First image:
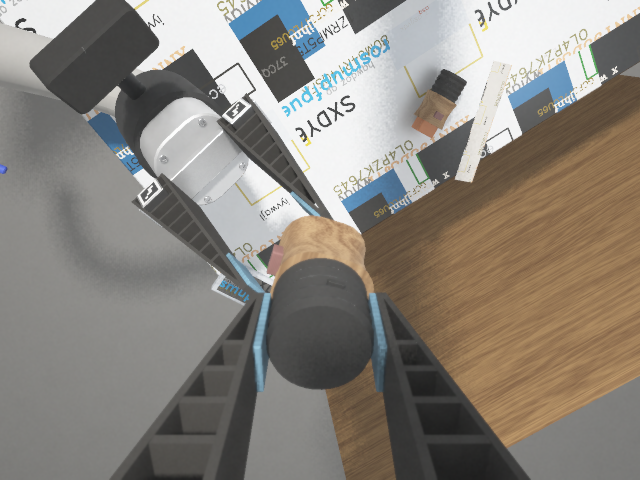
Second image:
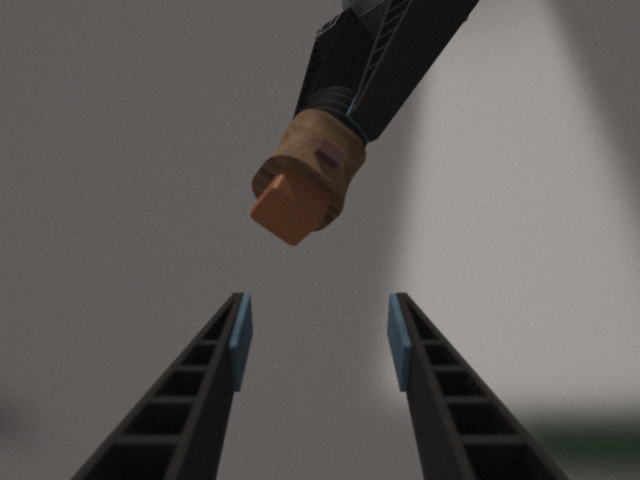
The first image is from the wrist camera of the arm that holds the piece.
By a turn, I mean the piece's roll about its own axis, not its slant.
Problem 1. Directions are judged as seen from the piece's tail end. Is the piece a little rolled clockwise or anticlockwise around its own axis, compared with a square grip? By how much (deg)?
17° clockwise
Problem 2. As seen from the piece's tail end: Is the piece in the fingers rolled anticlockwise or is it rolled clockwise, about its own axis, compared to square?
clockwise
